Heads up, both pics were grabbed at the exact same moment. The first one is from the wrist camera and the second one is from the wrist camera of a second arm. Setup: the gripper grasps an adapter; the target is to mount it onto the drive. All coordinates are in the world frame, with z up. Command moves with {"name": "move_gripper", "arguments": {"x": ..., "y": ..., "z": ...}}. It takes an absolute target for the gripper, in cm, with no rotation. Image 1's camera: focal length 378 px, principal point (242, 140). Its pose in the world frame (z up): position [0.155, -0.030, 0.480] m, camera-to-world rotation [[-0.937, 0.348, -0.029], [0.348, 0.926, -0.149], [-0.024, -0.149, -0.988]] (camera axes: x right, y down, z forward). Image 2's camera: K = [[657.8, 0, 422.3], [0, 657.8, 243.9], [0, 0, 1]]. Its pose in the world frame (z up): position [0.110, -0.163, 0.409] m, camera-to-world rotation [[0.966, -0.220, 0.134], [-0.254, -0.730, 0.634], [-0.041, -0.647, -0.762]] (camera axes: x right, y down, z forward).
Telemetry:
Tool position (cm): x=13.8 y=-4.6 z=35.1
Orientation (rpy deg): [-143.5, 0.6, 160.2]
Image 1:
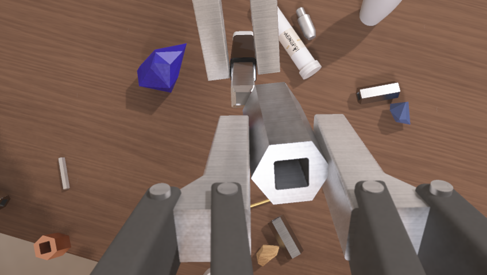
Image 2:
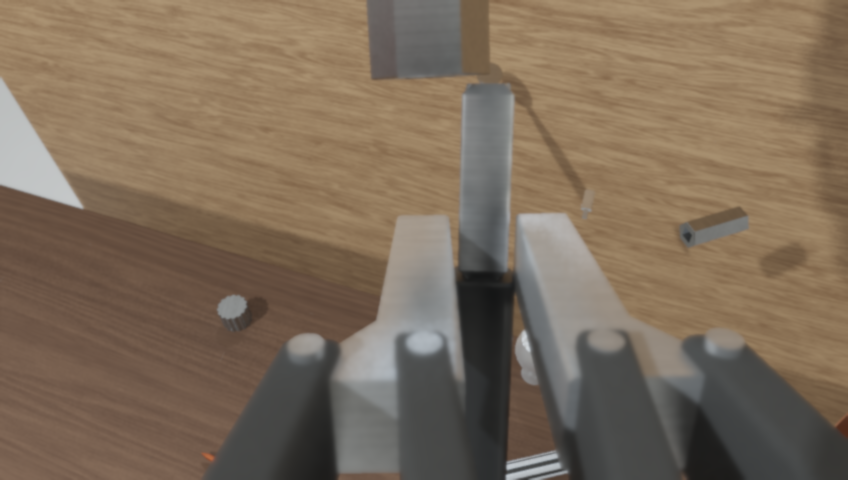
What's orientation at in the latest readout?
[-143.5, 0.6, 160.2]
